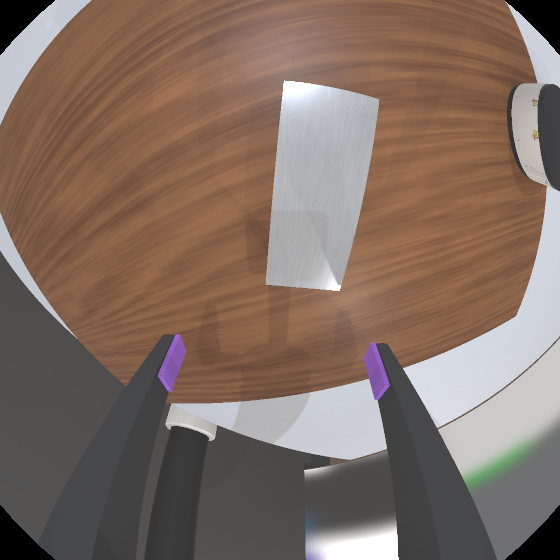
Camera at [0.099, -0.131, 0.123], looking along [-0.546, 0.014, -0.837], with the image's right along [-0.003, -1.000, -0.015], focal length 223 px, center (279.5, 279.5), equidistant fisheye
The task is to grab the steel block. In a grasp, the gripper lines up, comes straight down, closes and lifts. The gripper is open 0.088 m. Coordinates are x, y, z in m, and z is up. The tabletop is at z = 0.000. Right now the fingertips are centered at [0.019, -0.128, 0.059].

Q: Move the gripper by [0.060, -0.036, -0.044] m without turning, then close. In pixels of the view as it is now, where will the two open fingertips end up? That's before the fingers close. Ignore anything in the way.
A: [260, 188] and [422, 207]

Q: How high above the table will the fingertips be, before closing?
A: 0.015 m

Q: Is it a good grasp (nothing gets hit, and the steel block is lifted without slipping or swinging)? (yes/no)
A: yes

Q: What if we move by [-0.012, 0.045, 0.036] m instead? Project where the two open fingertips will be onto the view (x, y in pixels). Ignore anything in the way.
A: [98, 398] and [271, 436]

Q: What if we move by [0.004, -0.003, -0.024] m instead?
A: [200, 305] and [361, 311]

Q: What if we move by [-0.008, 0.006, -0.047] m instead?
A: [202, 297] and [336, 303]

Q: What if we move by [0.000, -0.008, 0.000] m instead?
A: [198, 344] and [381, 349]

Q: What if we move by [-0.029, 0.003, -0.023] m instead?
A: [203, 345] and [340, 351]

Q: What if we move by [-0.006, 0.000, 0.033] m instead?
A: [166, 409] and [379, 417]

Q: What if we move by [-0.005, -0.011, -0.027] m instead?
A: [218, 313] and [369, 318]

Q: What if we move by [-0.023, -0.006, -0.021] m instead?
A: [214, 342] and [358, 347]
